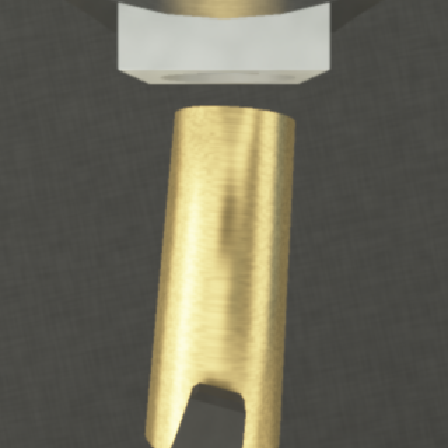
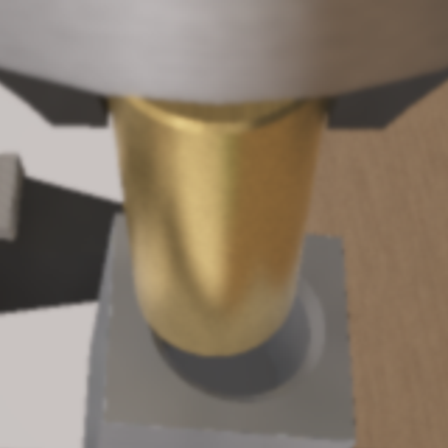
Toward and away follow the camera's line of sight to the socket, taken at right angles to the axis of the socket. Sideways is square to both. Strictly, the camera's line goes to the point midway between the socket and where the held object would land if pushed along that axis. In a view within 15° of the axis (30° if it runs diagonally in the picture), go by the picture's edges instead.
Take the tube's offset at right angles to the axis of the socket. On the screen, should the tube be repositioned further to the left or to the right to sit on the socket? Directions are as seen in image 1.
It should be repositioned further to the left.

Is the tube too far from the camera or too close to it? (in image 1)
Too close to the camera, by 5.5 mm.

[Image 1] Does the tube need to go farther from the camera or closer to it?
Farther from the camera, by 5.5 mm.

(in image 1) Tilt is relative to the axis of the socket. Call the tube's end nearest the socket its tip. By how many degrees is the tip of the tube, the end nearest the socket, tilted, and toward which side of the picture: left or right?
4.1° to the right

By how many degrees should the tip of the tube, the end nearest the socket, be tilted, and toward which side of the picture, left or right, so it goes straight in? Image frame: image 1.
4.1° to the left

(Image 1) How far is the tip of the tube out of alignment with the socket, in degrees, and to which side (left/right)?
4.1 degrees, right

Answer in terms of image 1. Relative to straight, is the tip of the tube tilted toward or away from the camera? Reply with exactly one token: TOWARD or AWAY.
AWAY
